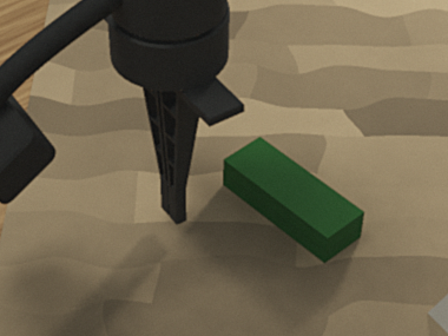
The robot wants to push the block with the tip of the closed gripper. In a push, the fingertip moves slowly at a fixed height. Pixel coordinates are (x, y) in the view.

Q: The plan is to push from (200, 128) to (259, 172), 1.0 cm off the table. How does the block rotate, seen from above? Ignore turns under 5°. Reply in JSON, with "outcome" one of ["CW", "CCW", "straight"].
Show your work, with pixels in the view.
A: In the view, it goes mostly right.
The center of mass is at (291, 197).
The push's line passes through the center of mass.
Pushing right, through the center of mass, slides it with almost no turn.
Answer: {"outcome": "straight"}
